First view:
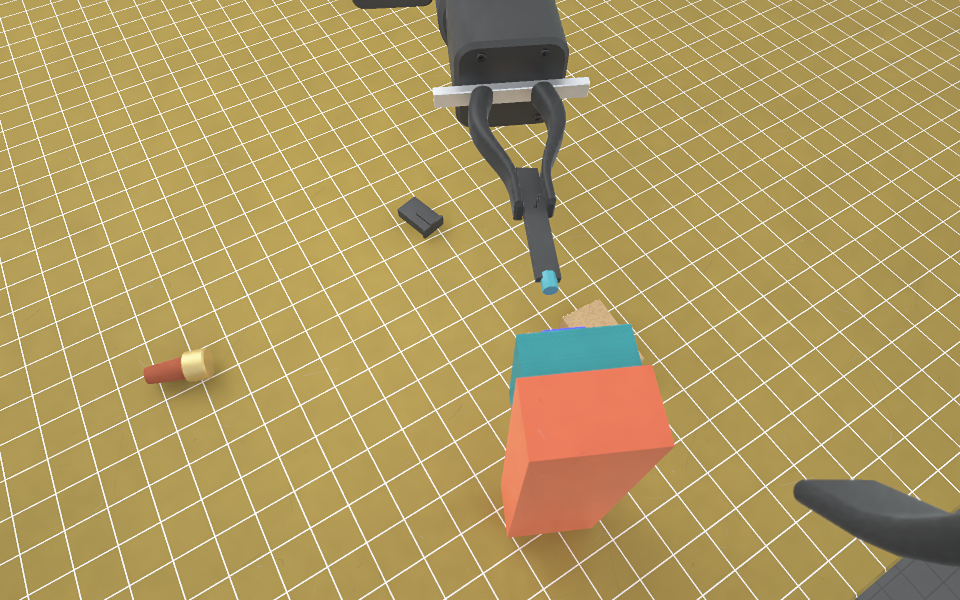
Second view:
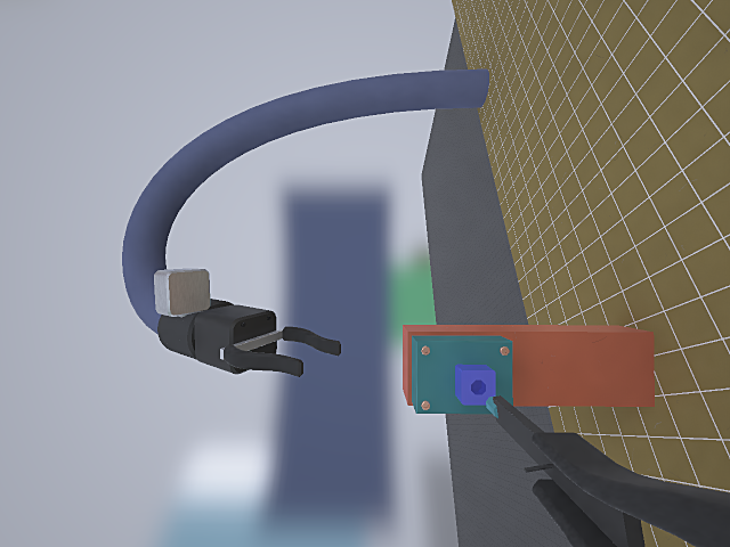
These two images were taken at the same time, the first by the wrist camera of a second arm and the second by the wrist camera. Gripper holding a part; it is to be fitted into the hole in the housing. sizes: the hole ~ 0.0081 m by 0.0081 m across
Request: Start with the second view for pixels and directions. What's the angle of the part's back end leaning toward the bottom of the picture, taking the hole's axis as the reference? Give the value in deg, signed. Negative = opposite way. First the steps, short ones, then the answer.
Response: Leading end at (493,403)
50 mm back along its center line: (563,469)
If it were straight, that would be at (558,468)
The difference has a component of 0.5 px toward the bottom of the picture
At about 3.22 px/mm, that's 0.5 / 3.22 = 0.2 mm
Its back end leans asin(0.2 / 50) = 0° that way
Answer: 0
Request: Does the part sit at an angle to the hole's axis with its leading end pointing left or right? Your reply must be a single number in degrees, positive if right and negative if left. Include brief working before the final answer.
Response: Leading end at (493,403)
50 mm back along its center line: (563,469)
If it were straight, that would be at (558,468)
The difference has a component of 5.3 px right
At about 3.21 px/mm, that's 5.3 / 3.21 = 1.7 mm
Its back end leans asin(1.7 / 50) = 2° that way, so its leading end points left
Answer: -2
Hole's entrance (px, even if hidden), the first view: (561,338)
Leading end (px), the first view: (550,290)
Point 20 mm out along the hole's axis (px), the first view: (553,298)
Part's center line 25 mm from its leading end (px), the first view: (541,246)
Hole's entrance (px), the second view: (478,387)
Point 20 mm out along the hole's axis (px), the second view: (493,402)
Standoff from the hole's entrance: 23.4 mm
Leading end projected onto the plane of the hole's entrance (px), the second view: (475,386)
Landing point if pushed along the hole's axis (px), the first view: (559,337)
